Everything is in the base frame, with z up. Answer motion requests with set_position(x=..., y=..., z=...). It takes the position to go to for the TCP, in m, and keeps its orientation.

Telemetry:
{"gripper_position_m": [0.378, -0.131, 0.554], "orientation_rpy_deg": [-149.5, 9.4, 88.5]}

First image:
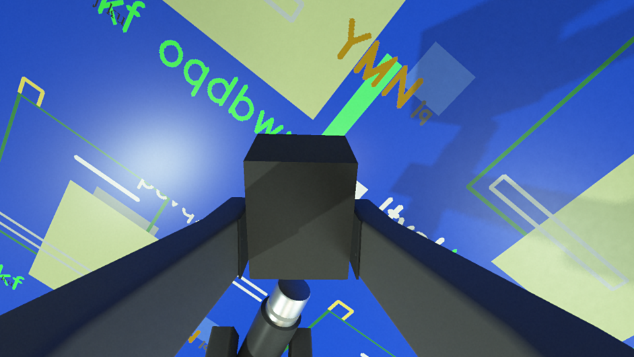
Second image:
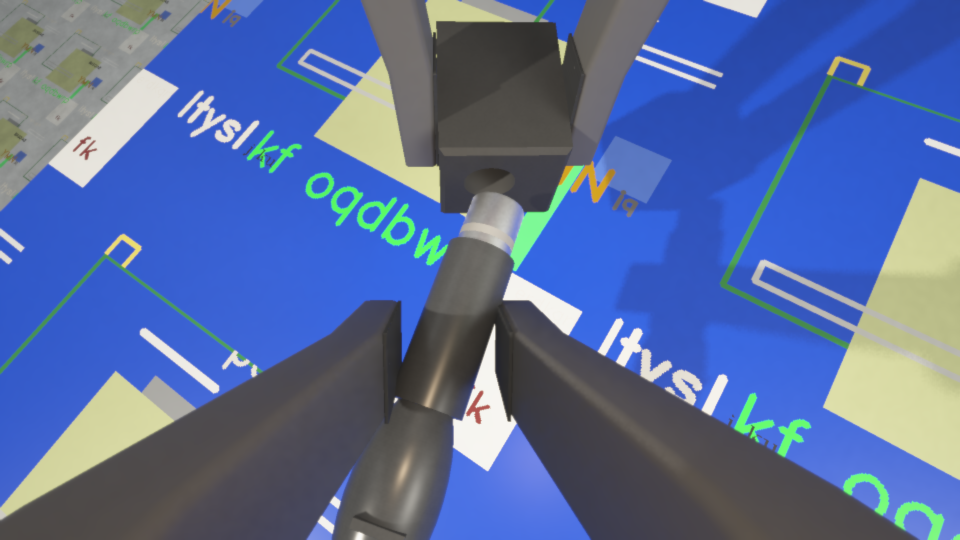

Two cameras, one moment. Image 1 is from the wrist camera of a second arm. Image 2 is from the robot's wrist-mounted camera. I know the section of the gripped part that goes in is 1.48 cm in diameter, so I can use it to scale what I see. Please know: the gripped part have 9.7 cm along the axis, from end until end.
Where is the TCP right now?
[0.378, -0.131, 0.554]

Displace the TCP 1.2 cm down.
set_position(x=0.378, y=-0.131, z=0.542)
